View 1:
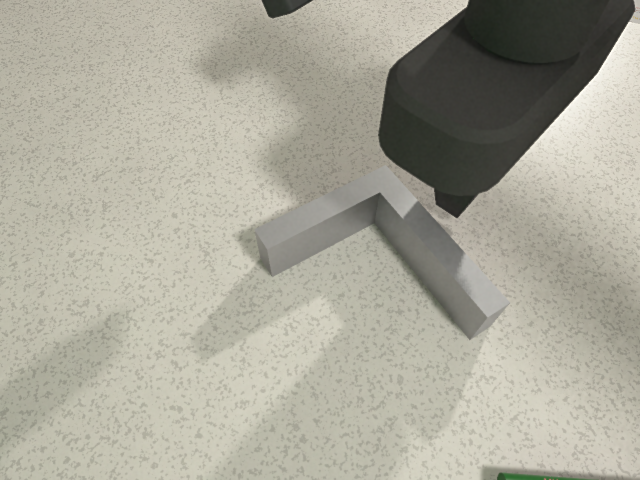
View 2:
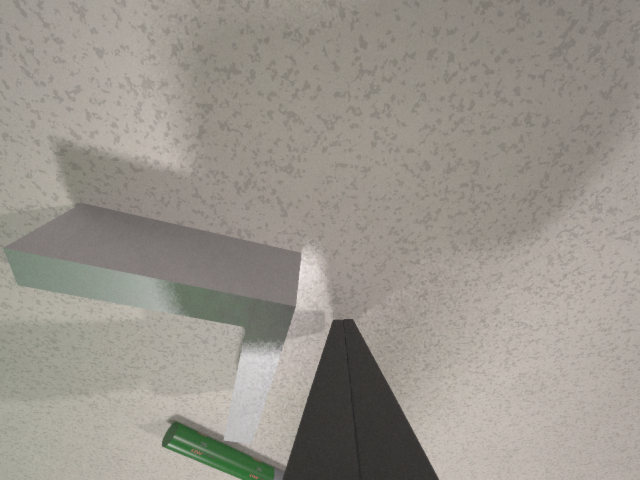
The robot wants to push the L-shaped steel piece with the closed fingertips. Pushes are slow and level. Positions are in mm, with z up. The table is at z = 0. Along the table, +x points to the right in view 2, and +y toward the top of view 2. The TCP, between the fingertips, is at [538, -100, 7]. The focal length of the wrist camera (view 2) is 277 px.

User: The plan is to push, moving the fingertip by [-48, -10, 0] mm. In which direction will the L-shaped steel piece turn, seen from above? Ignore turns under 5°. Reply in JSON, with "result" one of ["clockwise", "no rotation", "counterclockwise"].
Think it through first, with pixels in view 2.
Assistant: The push goes from [342, 328] to [251, 341].
In view 2, it goes mostly left.
The center of mass is at [224, 322]. Projected to the push's height, it's at [230, 307].
The push's line passes below the center of mass.
Pushing left, below the center of mass, turns it clockwise.
Answer: {"result": "clockwise"}

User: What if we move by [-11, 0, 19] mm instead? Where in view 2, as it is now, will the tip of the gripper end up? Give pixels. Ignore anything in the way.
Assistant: [320, 361]

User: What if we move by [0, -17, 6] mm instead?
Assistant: [341, 359]

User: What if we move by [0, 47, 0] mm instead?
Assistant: [347, 253]
